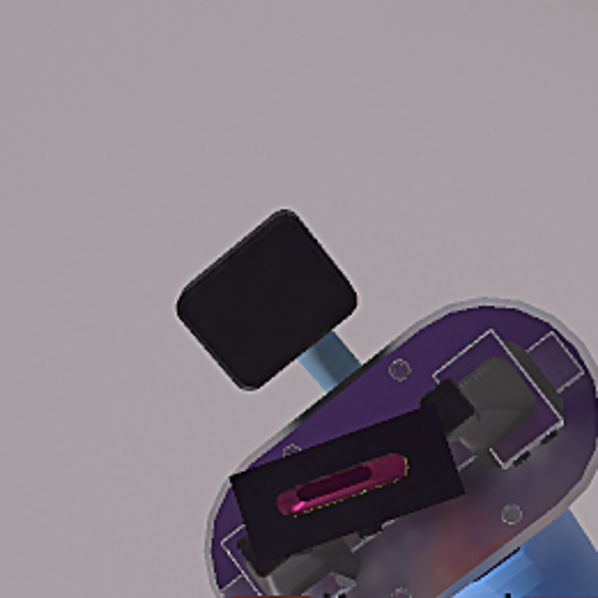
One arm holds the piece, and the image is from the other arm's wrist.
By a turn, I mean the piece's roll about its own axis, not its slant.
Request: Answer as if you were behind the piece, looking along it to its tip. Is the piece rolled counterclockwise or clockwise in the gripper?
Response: counterclockwise

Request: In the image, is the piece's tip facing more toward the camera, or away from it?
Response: toward
